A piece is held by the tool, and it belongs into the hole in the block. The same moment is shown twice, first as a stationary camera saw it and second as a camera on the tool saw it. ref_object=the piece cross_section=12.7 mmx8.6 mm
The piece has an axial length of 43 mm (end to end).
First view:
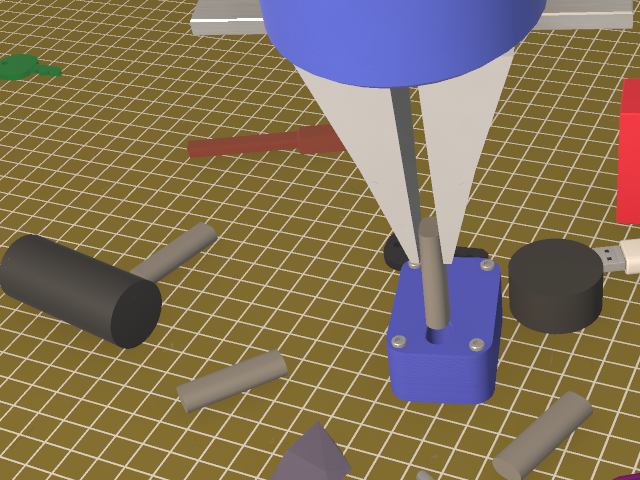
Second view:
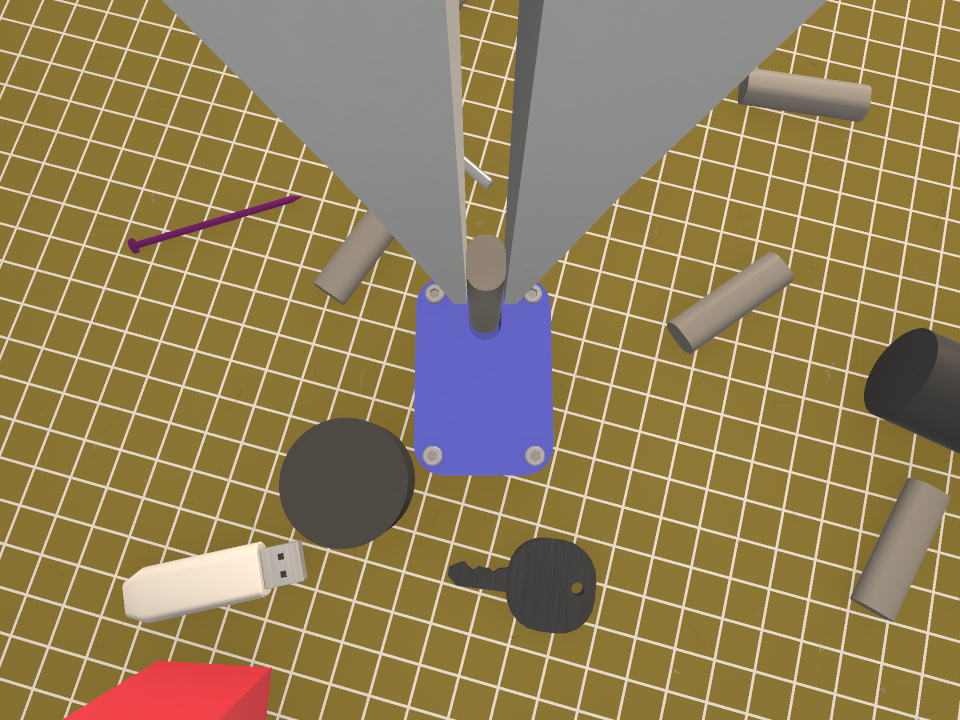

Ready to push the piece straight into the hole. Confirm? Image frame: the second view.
Yes. It's lined up and straight, so push it straight in.
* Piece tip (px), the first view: (438, 318)
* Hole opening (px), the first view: (439, 331)
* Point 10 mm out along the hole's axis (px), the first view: (437, 311)
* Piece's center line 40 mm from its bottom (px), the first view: (431, 232)
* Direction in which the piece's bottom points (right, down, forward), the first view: [0.12, 0.80, 0.59]
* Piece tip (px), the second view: (484, 311)
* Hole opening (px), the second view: (484, 317)
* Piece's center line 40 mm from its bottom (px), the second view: (485, 266)
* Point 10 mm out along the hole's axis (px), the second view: (484, 309)
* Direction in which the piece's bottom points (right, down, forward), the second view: [0.00, 0.17, 0.99]
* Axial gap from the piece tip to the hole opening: 7.0 mm
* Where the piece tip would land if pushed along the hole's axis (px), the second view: (484, 317)
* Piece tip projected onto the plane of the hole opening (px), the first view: (439, 332)
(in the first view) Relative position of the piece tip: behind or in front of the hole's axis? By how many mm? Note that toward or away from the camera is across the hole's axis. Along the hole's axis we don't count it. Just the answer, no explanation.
In front, 0.2 mm
